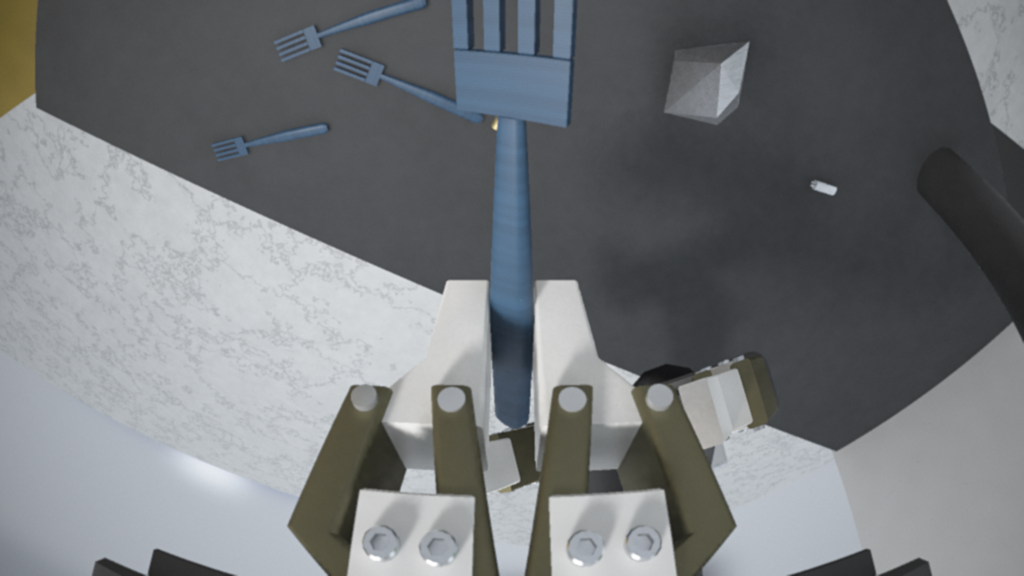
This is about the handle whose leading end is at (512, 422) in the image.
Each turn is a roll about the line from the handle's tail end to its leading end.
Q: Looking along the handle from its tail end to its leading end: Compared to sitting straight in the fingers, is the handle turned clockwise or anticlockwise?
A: clockwise
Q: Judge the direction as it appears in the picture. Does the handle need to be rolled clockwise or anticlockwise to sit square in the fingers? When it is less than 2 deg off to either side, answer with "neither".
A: anticlockwise
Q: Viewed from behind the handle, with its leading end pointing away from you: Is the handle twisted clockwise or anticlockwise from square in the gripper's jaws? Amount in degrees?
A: 26 deg clockwise
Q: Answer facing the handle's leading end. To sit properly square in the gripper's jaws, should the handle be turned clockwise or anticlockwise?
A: clockwise
